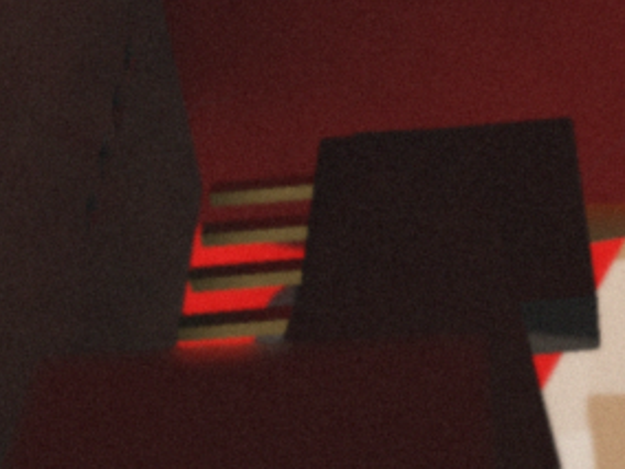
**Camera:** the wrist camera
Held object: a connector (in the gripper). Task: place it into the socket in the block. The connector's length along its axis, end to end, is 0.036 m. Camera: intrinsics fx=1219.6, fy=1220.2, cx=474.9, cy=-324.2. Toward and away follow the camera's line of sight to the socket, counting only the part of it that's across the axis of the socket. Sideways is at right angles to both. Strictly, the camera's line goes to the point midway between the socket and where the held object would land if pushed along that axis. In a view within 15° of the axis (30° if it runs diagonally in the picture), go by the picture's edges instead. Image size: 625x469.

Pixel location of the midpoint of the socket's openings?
[111, 132]
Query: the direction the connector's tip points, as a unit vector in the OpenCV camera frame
[-1.00, 0.09, 0.01]
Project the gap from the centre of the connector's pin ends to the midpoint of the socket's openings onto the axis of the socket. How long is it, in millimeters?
5 mm
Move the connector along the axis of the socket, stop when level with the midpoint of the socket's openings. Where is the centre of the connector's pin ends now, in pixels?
[144, 259]
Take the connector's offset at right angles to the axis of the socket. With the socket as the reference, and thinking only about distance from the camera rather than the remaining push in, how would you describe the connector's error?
Further from the camera than the target
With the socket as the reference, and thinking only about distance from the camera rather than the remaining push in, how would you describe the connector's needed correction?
Closer to the camera
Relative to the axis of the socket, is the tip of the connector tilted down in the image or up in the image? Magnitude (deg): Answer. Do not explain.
2° down
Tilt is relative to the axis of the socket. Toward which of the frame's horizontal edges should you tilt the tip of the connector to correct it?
Toward the top edge
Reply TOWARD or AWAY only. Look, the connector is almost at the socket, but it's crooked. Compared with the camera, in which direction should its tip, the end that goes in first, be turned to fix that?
TOWARD
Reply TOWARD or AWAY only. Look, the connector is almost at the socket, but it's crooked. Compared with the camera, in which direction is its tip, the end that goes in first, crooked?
AWAY
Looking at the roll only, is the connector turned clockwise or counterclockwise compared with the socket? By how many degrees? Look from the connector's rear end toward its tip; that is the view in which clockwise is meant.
12° clockwise
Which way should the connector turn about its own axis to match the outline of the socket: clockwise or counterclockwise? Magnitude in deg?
12° counterclockwise
